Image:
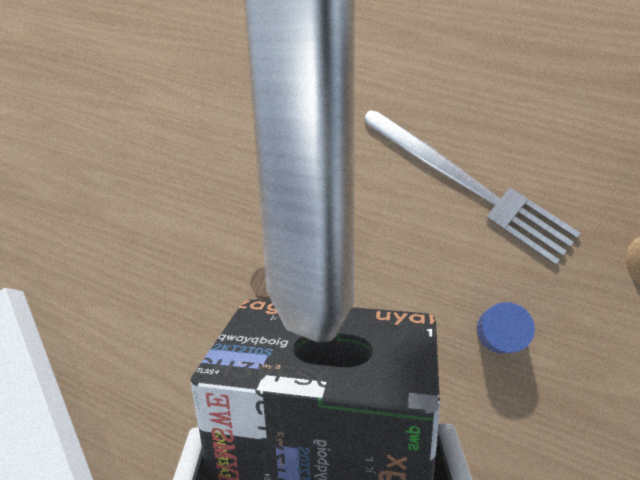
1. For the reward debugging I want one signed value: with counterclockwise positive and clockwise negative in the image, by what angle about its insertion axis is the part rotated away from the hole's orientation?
-24°
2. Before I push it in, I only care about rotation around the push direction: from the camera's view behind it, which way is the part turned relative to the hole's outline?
Clockwise
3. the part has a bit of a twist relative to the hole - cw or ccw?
cw
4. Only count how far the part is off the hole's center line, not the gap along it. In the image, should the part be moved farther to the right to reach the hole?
Yes
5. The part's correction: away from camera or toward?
Away from the camera.
